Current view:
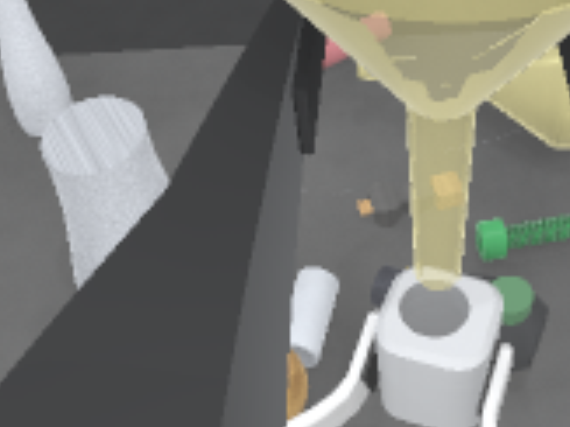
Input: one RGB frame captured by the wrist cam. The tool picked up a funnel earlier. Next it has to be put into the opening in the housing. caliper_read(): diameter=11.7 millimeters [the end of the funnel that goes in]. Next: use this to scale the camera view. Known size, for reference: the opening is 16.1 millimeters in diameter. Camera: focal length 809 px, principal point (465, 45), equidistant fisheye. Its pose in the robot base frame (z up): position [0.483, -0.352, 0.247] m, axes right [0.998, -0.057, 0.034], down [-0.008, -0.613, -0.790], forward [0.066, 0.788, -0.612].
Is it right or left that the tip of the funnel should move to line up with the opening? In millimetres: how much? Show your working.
Leading end at (437, 272), opening at (434, 307)
Gap along the axis ≈ 20.6 mm
Pushed straight in, it lands at (436, 326)
Its miss has a component of 2.7 px right
Scale that way ≈ 4.45 px/mm
Offset = 2.7 / 4.45 = 0.6 mm
Final answer: left, 0.6 mm
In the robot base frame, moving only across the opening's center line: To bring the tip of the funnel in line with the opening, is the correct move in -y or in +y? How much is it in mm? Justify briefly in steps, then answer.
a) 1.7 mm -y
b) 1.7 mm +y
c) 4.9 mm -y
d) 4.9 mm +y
Move right ≈ -0.6 mm, along [1.00, -0.05, 0.00]
Move away from the camera ≈ 4.9 mm, along [0.05, 1.00, 0.00]
y: -0.6 × -0.05 + 4.9 × 1.0 = 4.9 mm
Final answer: d
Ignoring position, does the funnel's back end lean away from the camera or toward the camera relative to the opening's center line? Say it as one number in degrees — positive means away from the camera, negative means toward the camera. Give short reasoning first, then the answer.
Leading end at (437, 272)
50 mm back along its center line: (441, 85)
If it were straight, that would be at (441, 85)
The difference has a component of 0.1 px away from the camera
At about 4.04 px/mm, that's 0.1 / 4.04 = 0.0 mm
Its back end leans asin(0.0 / 50) = 0° that way
Final answer: 0
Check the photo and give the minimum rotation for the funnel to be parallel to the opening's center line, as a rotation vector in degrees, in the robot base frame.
[0, 0, 0]
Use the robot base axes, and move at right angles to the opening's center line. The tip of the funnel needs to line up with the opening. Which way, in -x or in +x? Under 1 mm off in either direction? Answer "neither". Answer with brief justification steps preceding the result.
Move right ≈ -0.6 mm, along [1.00, -0.05, 0.00]
Move away from the camera ≈ 4.9 mm, along [0.05, 1.00, 0.00]
x: -0.6 × 1.0 + 4.9 × 0.05 = -0.4 mm
Final answer: neither
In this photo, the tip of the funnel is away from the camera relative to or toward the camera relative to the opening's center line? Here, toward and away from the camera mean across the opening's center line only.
toward
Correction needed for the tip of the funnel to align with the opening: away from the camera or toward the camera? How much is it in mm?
away, 4.9 mm
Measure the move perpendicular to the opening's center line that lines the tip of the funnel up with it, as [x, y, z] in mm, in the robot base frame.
[-0.4, 5.0, 0.0]
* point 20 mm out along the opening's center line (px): (435, 254)
